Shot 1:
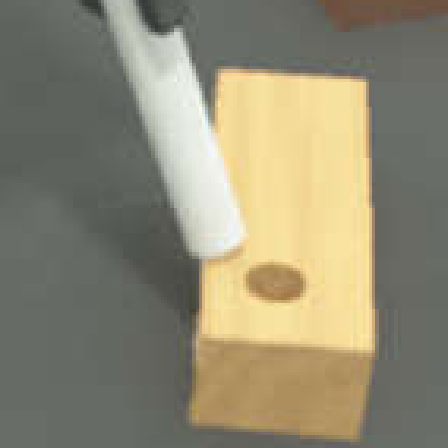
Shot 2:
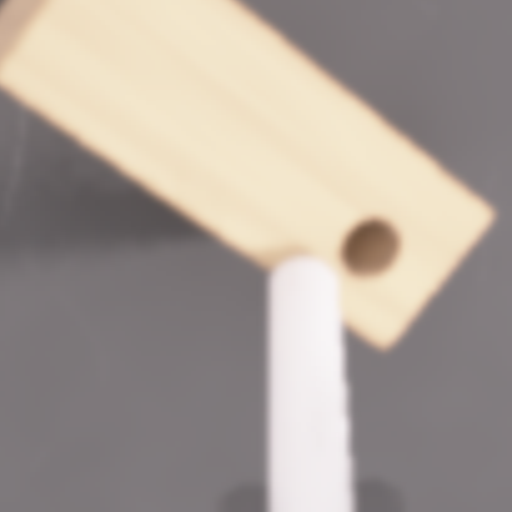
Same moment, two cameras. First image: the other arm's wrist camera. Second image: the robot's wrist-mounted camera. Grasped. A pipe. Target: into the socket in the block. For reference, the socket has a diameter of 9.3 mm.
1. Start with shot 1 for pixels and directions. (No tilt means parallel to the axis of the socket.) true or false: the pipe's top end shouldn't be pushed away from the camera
true
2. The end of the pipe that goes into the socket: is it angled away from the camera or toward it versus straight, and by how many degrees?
Toward the camera, 4°
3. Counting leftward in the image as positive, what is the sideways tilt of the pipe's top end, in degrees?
20°
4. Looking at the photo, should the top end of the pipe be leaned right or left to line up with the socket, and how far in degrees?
Right, 20°
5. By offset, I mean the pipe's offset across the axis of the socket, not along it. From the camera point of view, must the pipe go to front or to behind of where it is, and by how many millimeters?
To front, 5.6 mm
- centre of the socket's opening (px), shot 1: (275, 282)
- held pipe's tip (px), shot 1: (215, 238)
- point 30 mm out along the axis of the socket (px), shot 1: (298, 120)
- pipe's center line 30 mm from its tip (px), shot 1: (160, 72)
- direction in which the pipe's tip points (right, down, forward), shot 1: [0.35, 0.78, 0.52]
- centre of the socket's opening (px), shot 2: (370, 248)
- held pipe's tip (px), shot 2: (303, 285)
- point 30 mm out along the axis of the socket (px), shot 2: (459, 337)
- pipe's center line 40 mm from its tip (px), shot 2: (310, 494)
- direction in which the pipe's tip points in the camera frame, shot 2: [-0.03, -0.62, 0.79]
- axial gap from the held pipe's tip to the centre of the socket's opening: 2.5 mm
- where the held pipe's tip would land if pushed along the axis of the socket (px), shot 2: (297, 278)
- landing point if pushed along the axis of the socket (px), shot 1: (214, 251)
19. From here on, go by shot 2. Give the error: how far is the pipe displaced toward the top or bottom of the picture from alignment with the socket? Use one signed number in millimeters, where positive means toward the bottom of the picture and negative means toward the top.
+3.1 mm
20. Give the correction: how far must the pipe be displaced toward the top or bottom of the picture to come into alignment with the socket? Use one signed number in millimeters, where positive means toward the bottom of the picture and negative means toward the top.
-3.1 mm
